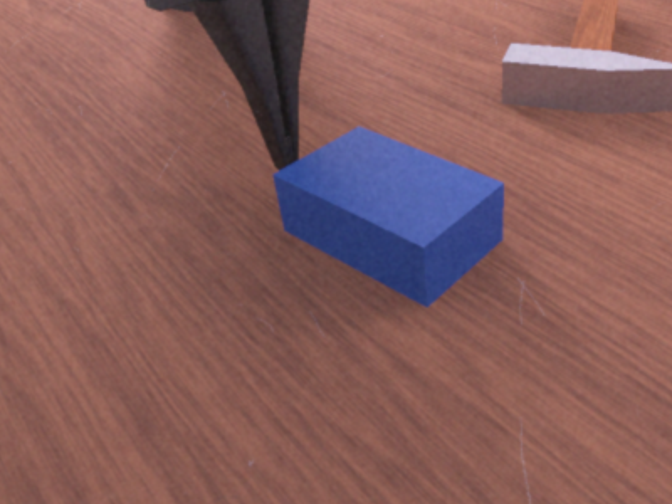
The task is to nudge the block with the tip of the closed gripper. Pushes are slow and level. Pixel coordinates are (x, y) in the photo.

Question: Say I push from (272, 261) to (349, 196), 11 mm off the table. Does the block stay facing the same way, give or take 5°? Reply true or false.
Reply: false
